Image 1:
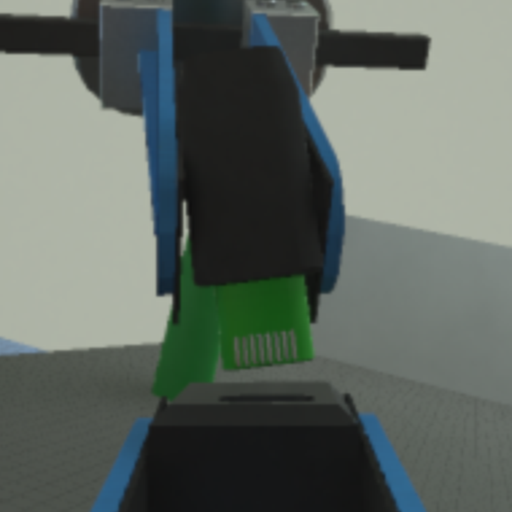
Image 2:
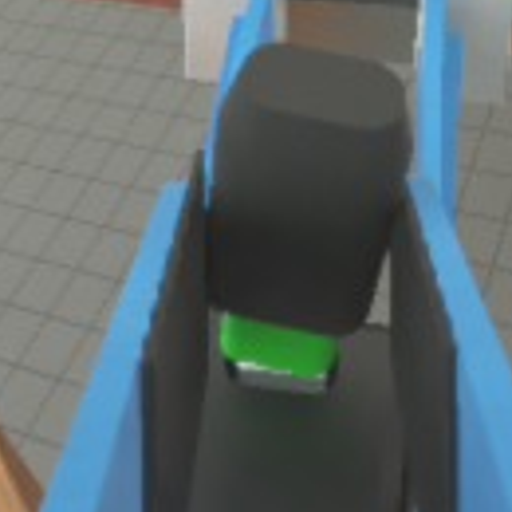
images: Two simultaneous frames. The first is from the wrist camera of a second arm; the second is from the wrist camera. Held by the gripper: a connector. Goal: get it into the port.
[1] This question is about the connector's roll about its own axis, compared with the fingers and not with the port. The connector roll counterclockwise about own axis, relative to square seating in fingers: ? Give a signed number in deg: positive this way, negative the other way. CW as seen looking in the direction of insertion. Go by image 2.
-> -12.2
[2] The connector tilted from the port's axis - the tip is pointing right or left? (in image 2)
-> Left
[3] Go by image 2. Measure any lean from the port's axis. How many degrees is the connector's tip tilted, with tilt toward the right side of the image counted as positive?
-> -6.3°
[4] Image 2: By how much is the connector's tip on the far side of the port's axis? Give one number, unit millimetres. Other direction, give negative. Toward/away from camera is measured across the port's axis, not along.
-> -0.4
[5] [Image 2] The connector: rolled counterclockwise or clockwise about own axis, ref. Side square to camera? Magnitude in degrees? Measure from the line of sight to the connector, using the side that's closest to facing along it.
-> Clockwise, 2.4°
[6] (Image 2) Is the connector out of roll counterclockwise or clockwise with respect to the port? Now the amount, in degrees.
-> Clockwise, 2.2°
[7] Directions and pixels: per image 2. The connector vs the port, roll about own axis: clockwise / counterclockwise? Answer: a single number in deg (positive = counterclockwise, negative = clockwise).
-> -2.2
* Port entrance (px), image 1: (266, 398)
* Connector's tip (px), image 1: (268, 364)
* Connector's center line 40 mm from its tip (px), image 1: (234, 69)
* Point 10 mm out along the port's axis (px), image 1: (265, 318)
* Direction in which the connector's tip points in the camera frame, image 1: [0.12, 0.97, -0.19]
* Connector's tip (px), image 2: (277, 343)
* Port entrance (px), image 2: (281, 360)
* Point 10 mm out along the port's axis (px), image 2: (280, 308)
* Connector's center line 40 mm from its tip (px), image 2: (320, 97)
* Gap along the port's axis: 4.2 mm
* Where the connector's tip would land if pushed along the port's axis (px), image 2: (278, 364)
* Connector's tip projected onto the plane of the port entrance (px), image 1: (269, 398)
